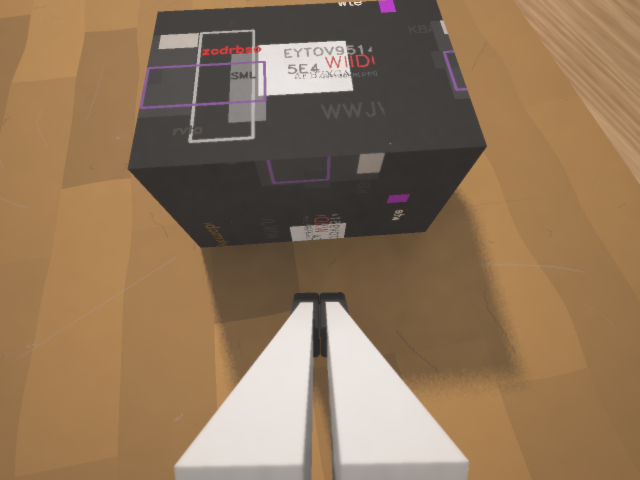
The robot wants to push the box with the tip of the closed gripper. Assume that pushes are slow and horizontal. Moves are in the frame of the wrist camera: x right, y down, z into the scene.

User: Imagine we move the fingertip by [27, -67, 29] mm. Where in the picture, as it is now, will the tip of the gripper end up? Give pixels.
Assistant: [370, 166]

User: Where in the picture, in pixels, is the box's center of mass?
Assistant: [307, 134]

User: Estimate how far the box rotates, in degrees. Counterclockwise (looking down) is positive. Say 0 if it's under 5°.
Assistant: 24

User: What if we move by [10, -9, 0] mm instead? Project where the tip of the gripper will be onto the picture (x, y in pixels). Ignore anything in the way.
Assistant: [343, 284]

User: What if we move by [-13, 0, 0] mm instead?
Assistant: [290, 305]

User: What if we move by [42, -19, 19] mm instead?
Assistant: [403, 259]

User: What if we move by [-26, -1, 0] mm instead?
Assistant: [259, 302]

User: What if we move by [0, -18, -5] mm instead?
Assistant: [319, 265]
